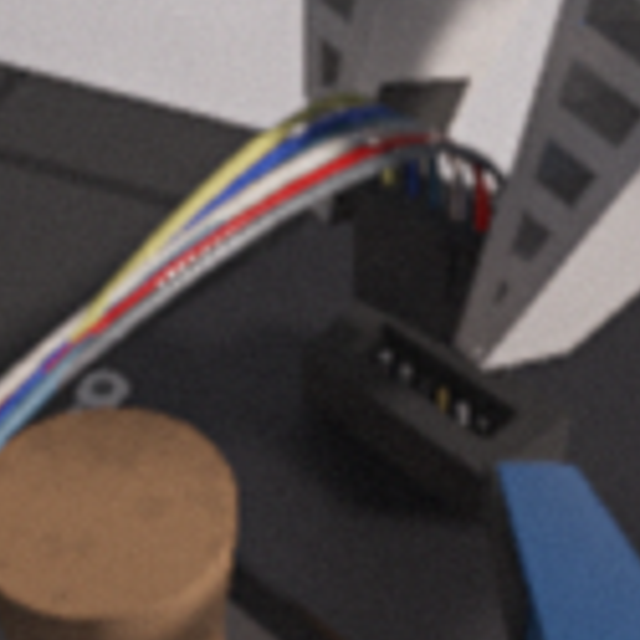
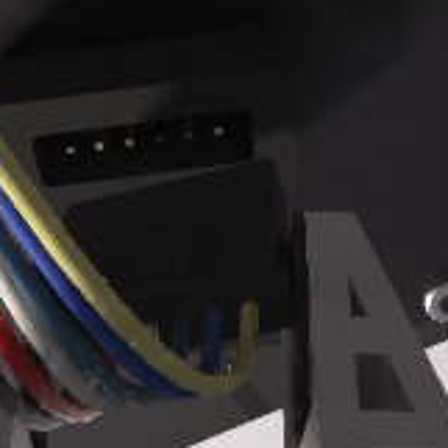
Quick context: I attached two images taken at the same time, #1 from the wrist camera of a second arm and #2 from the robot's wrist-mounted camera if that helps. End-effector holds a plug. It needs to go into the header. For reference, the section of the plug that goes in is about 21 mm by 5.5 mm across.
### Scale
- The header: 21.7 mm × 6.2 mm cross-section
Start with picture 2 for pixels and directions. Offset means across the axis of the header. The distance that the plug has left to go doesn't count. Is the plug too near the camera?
No
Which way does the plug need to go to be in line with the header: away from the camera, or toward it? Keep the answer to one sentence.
It needs to go toward the camera.
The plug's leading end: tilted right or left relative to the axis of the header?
right
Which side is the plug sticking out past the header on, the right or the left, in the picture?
right
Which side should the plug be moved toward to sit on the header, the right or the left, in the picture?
left
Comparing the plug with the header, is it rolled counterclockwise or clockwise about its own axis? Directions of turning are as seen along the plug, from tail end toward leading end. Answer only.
counterclockwise
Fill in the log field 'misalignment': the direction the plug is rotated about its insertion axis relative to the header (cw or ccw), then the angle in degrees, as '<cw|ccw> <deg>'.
ccw 9
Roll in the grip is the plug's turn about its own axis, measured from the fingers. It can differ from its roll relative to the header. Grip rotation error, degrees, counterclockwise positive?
+18°
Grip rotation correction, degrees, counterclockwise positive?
-18°
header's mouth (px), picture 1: (433, 378)
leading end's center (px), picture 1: (438, 323)
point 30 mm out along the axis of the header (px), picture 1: (443, 182)
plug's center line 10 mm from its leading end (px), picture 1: (443, 265)
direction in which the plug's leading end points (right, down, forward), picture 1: [0.02, 0.66, 0.75]
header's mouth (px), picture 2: (144, 149)
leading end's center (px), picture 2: (175, 202)
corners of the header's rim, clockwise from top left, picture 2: (29, 136), (250, 108), (256, 160), (42, 188)
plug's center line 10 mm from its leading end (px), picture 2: (170, 263)
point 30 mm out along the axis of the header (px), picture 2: (146, 354)
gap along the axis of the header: 5 mm
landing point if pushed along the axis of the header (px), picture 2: (174, 174)
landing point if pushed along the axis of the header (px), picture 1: (436, 352)
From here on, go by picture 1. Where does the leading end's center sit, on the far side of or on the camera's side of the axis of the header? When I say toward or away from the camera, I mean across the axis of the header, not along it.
far side
